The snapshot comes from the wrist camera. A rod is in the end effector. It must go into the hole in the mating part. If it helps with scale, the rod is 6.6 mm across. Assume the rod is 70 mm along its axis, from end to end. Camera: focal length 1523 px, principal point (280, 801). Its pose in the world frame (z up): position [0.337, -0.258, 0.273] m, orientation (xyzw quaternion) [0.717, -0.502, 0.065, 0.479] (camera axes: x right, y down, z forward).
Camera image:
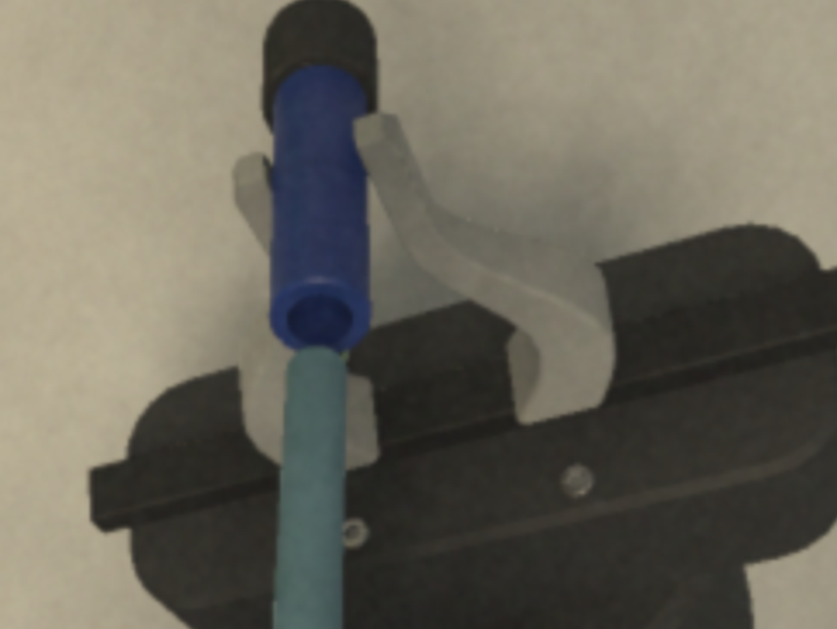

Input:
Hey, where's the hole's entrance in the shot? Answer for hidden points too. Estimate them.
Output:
(319, 320)
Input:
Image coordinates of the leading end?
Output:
(316, 367)
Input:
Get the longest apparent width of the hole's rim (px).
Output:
66 px
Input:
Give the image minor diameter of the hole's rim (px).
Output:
51 px
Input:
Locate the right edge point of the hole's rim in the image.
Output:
(353, 320)
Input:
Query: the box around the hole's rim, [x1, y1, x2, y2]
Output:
[286, 294, 353, 345]
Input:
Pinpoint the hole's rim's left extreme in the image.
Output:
(286, 320)
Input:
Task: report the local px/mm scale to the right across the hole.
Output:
9.3
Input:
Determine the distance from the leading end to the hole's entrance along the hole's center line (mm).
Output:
4 mm
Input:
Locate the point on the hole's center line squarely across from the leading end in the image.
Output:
(319, 349)
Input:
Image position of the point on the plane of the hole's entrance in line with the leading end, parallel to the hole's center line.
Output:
(316, 339)
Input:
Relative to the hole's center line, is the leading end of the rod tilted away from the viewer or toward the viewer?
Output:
away
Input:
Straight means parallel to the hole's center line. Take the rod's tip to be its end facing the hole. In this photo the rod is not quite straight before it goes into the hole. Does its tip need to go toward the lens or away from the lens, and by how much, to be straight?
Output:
Toward the lens, 1.8°
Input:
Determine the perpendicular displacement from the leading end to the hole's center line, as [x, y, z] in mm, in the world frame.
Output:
[2.1, 1.6, 0.6]
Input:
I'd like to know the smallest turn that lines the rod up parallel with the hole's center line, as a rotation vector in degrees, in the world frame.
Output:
[2, 0, 1]
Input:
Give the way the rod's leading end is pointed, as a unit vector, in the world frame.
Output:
[0.48, -0.39, -0.79]
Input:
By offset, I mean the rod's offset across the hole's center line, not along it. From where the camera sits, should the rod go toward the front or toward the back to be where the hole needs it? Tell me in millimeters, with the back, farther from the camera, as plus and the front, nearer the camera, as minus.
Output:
-3 mm
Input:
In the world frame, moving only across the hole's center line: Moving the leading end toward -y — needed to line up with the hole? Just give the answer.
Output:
no
